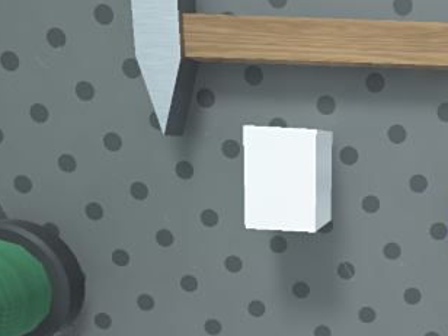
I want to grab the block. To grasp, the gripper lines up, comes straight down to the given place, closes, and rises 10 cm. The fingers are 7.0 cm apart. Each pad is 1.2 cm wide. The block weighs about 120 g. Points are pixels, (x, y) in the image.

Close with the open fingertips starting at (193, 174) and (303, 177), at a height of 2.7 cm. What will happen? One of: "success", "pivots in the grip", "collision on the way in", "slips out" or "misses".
collision on the way in
